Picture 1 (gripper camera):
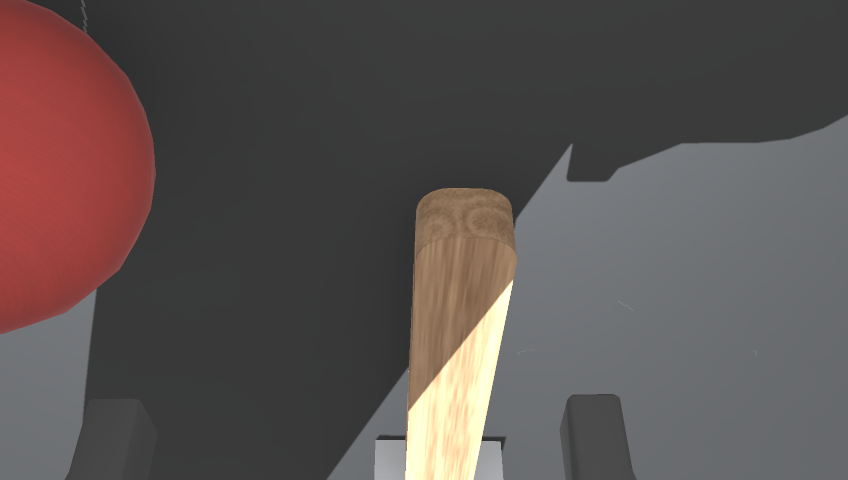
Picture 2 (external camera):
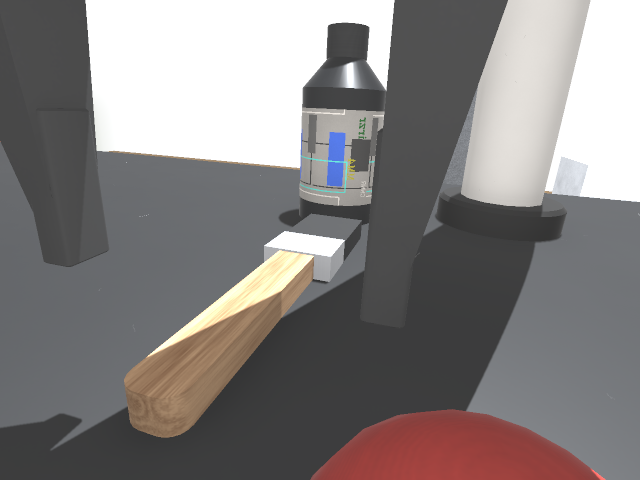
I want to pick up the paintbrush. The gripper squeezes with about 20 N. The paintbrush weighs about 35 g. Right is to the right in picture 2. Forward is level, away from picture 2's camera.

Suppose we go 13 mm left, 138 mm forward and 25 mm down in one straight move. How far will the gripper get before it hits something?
All the way
